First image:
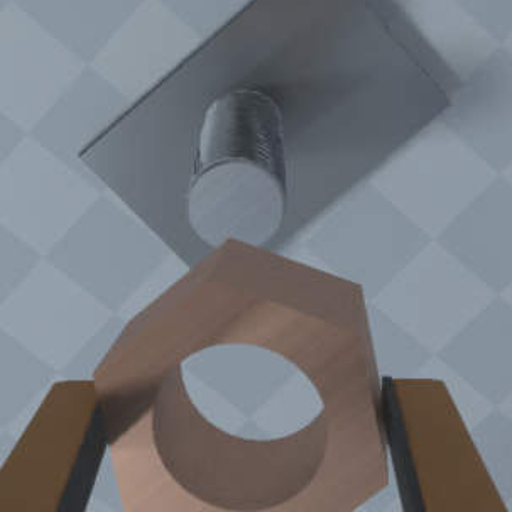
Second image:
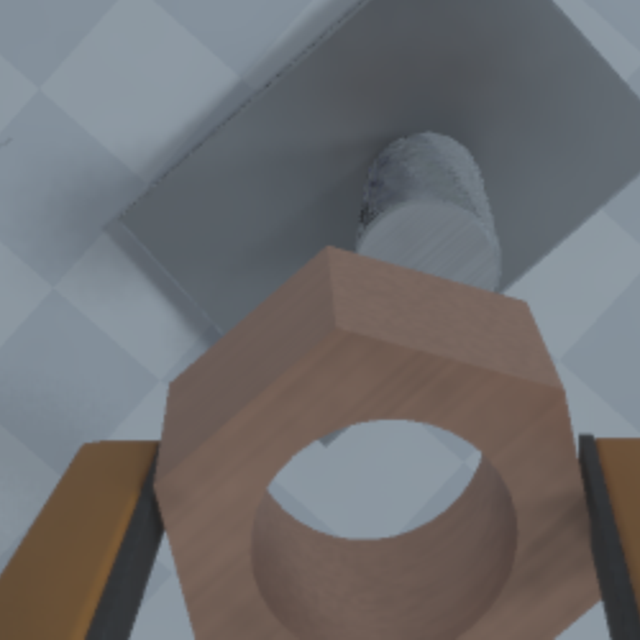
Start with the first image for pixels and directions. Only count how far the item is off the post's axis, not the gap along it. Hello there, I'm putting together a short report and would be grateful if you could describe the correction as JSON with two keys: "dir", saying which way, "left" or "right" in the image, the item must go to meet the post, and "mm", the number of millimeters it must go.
{"dir": "left", "mm": 5.3}
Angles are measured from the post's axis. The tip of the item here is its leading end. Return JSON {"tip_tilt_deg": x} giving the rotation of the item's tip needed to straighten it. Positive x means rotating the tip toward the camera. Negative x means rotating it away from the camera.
{"tip_tilt_deg": 7}
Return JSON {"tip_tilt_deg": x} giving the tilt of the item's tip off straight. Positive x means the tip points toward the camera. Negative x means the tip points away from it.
{"tip_tilt_deg": -7}
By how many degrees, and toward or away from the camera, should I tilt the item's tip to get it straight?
7 degrees, toward the camera.
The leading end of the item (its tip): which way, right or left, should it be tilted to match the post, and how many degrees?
Left, 6°
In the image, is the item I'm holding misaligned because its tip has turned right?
Yes
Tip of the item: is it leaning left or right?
Right.
